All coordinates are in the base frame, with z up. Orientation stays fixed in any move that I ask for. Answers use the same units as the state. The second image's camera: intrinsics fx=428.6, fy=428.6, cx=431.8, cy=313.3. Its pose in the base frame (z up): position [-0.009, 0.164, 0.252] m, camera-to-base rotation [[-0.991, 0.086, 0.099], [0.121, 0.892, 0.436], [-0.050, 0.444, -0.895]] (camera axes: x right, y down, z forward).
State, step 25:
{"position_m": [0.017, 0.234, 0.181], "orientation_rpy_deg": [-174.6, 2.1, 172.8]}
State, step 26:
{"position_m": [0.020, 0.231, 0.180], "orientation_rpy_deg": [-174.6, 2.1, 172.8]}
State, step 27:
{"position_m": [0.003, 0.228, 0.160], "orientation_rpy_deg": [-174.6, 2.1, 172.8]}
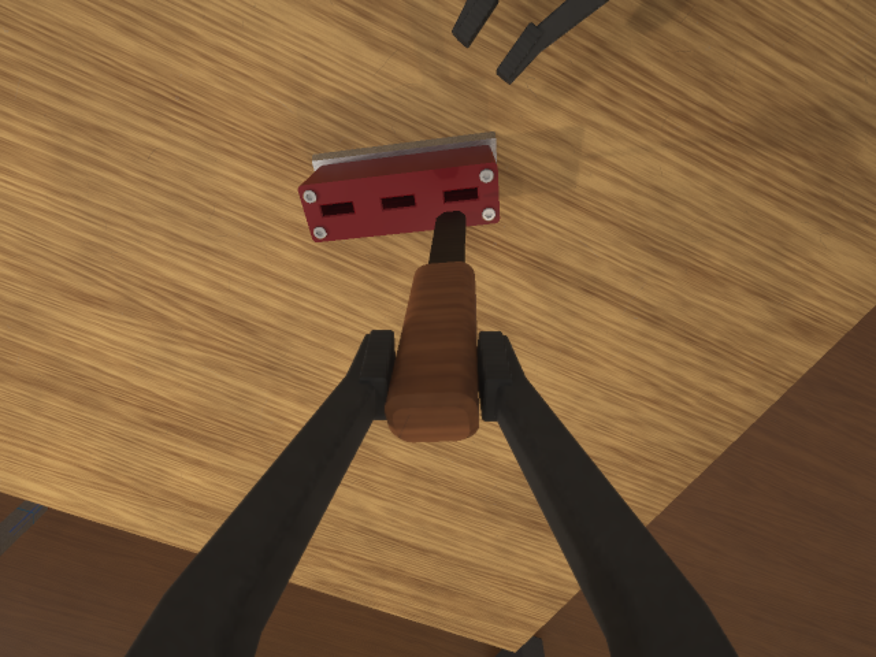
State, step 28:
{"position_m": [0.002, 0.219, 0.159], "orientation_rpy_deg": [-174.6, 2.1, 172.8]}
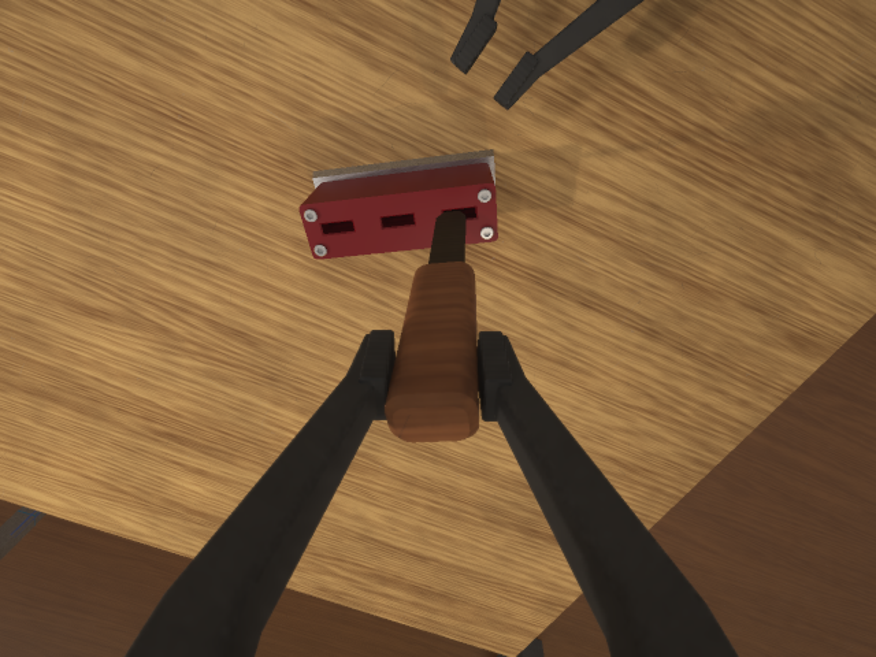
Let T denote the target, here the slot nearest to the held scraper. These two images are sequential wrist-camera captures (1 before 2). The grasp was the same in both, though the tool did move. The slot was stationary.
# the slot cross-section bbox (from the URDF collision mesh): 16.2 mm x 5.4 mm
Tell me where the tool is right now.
[0.002, 0.219, 0.159]
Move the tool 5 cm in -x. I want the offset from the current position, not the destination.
[-0.050, 0.000, 0.000]
